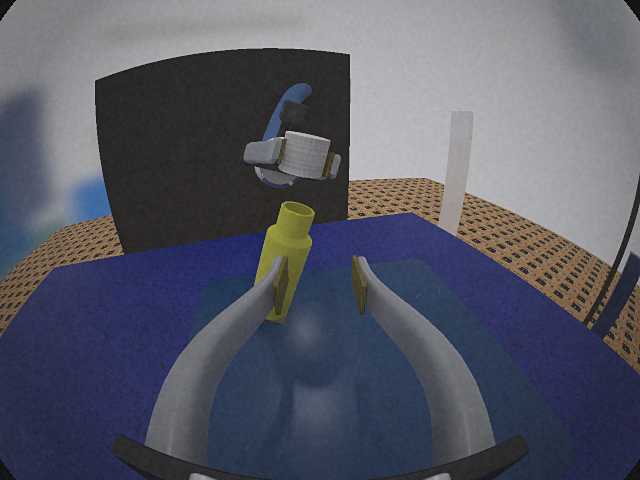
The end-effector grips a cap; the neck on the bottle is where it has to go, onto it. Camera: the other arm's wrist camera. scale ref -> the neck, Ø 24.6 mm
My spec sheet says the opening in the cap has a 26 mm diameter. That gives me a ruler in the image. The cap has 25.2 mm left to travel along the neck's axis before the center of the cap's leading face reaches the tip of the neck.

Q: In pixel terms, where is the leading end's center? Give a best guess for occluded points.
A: (300, 171)

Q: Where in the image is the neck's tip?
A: (298, 208)

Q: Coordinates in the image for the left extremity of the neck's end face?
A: (282, 203)

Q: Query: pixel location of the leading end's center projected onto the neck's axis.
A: (309, 175)

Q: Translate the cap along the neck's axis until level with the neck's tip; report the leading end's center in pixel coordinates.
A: (289, 204)

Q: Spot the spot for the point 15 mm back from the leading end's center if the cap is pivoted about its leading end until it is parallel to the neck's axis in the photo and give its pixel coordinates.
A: (306, 150)
